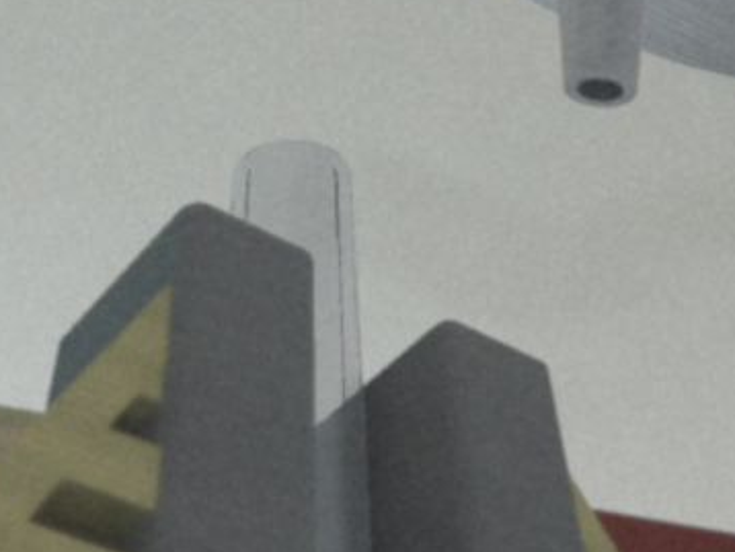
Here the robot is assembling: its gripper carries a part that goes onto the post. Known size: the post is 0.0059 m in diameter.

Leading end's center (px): (292, 180)

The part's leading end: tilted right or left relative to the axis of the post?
Left

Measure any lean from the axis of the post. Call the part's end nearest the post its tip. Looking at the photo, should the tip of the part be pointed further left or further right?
It should be pointed further right.
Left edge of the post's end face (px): (563, 85)
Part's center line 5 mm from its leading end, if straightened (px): (279, 250)

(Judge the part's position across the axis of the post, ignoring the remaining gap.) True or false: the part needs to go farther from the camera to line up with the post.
False
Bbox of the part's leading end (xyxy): [232, 136, 353, 222]
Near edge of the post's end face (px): (605, 72)
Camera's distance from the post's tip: 7.8 cm
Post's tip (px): (600, 90)
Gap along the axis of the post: 5.5 mm
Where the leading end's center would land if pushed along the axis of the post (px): (305, 110)

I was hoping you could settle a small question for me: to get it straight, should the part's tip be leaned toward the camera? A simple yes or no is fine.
Yes
